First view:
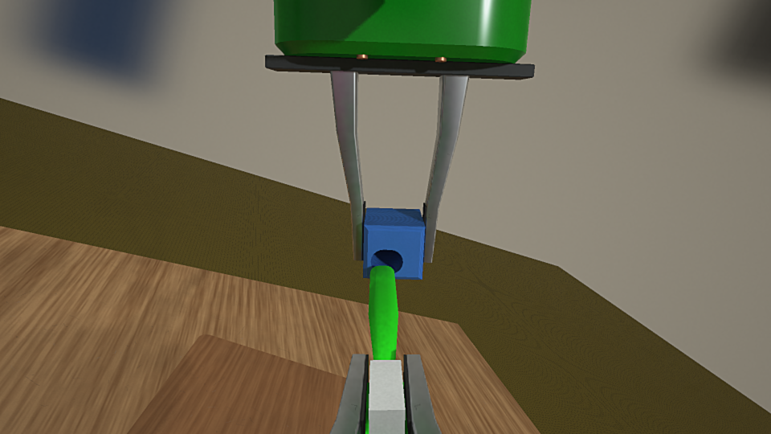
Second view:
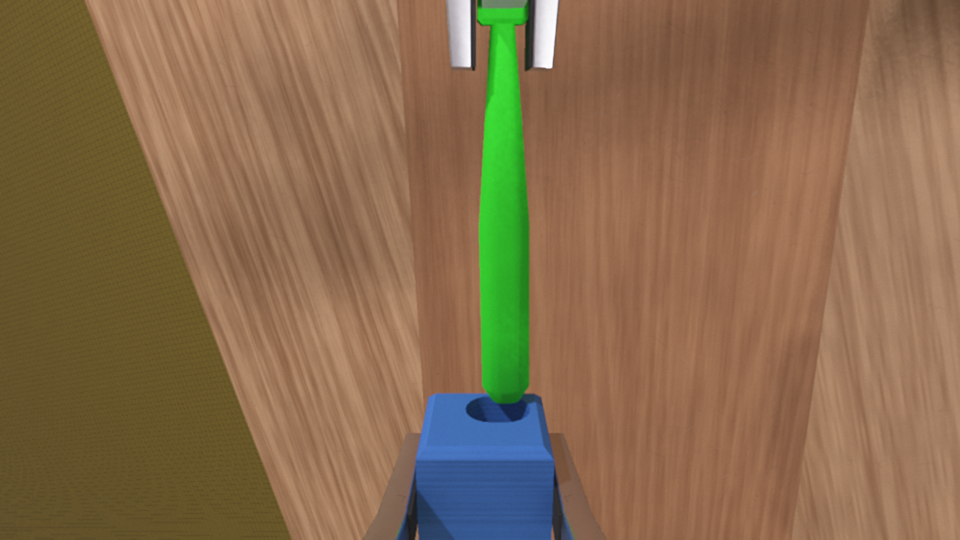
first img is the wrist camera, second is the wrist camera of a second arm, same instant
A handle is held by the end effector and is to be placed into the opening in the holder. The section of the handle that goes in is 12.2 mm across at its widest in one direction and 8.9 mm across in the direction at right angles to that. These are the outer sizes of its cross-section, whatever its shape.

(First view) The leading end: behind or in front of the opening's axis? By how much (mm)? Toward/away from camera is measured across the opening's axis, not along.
Behind, 4.8 mm
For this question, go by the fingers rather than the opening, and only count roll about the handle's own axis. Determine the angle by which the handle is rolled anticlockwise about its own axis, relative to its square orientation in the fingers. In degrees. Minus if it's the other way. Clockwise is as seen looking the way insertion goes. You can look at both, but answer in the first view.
0
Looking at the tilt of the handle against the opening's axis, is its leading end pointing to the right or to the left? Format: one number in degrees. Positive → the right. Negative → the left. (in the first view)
-1
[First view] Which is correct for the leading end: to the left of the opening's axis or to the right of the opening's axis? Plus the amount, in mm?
Left, 2.3 mm
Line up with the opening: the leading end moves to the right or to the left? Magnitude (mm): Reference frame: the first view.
Right, 2.3 mm
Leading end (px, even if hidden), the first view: (382, 270)
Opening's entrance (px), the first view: (386, 261)
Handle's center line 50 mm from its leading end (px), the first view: (383, 320)
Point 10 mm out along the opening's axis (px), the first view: (386, 269)
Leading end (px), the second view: (505, 398)
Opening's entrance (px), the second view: (497, 408)
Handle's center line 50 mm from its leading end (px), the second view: (504, 207)
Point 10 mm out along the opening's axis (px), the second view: (498, 372)
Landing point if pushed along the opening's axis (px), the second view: (505, 399)
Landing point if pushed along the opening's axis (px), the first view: (382, 270)
